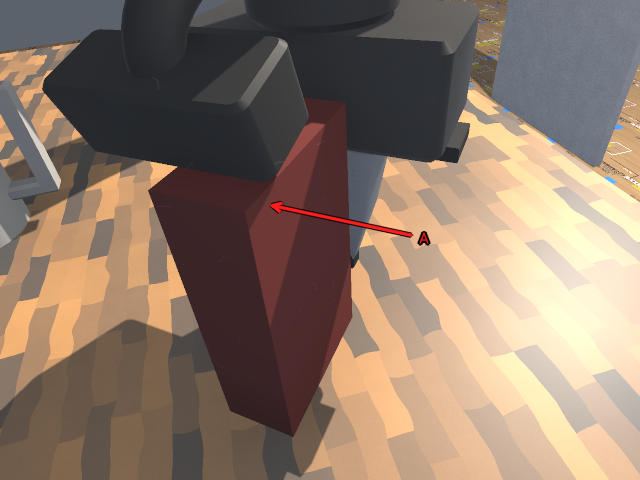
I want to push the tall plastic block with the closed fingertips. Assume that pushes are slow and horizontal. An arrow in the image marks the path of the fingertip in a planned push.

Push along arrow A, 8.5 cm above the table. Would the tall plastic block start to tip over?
Yes
